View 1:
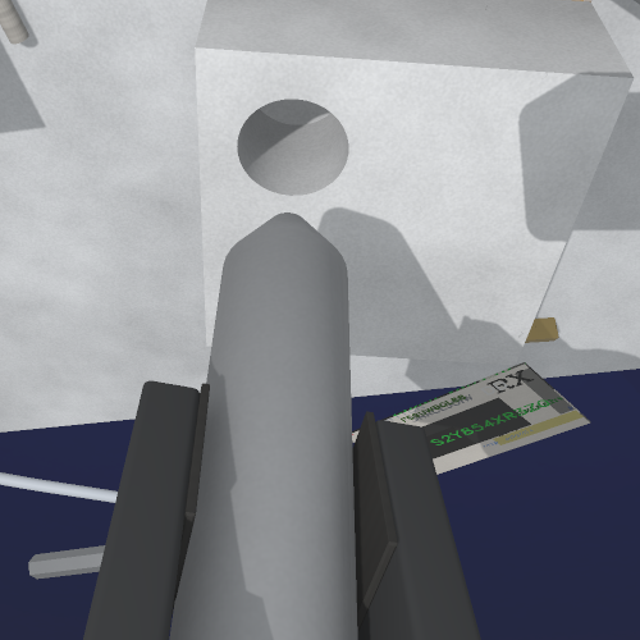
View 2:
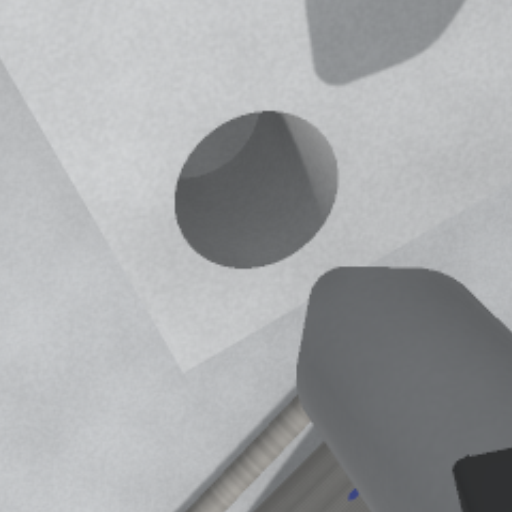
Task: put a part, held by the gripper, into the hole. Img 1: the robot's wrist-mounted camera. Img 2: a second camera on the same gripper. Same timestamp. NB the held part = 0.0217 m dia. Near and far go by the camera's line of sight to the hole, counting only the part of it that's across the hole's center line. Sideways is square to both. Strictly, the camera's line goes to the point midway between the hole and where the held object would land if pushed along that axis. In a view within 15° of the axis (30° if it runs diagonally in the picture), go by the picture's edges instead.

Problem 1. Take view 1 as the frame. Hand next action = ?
It's lined up and straight, so guide it straight in.
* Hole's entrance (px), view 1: [292, 149]
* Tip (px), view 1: [287, 229]
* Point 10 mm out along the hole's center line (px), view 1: [291, 177]
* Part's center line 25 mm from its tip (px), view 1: [282, 326]
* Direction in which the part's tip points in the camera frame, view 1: [0.03, -0.72, 0.69]
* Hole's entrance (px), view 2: [257, 191]
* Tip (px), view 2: [339, 295]
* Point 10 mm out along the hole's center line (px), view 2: [285, 225]
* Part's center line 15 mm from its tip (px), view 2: [400, 369]
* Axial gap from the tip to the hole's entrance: 26.9 mm
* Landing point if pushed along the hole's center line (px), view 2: [255, 193]
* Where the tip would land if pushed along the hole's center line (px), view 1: [292, 148]
